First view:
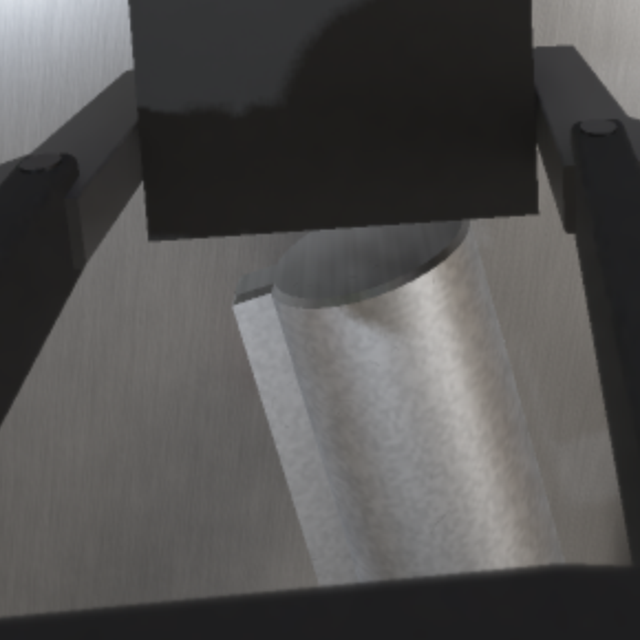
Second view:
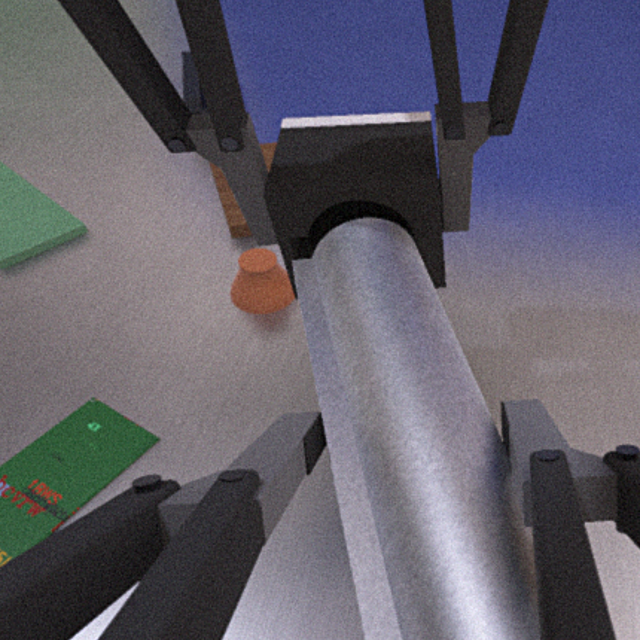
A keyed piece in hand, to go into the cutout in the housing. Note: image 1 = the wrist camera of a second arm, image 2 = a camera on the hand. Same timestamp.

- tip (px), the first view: (369,242)
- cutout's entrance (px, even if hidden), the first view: (357,171)
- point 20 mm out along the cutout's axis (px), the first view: (364,284)
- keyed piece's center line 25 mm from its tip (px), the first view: (408,377)
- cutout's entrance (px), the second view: (363,245)
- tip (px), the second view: (365,261)
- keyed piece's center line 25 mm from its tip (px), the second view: (381,309)
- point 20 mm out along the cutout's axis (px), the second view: (361,282)
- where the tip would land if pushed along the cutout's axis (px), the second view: (366,240)
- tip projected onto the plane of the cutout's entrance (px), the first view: (365,175)
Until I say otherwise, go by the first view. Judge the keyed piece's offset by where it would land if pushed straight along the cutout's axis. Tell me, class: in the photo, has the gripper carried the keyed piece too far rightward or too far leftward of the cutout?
It has carried it too far rightward.
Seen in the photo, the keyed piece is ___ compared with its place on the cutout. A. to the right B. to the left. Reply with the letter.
A
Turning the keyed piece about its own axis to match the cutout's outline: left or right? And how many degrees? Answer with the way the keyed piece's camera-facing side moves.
6° left
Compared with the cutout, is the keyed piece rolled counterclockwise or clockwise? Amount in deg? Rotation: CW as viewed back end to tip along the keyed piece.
6° clockwise
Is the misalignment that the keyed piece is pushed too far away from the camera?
No
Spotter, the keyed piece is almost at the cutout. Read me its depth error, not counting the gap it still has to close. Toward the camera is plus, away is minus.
+2 mm
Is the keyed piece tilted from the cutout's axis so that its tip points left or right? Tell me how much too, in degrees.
12° left
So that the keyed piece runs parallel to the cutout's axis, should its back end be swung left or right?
left
